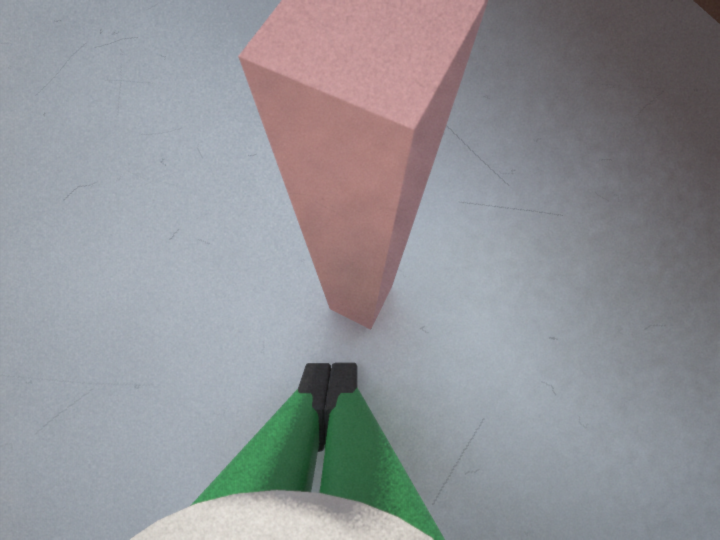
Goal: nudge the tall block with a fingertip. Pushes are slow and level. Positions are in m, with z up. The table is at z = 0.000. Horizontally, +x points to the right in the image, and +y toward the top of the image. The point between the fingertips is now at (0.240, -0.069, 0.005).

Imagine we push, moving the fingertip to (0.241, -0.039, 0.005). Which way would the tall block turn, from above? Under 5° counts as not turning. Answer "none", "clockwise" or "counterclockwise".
clockwise

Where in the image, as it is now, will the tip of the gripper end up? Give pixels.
(335, 301)

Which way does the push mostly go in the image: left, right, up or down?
up

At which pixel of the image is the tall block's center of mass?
(363, 243)

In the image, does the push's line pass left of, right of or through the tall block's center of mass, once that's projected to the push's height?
Left of it

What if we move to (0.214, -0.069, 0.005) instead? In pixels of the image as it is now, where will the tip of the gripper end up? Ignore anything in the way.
(260, 380)

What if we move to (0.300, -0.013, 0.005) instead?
(474, 241)
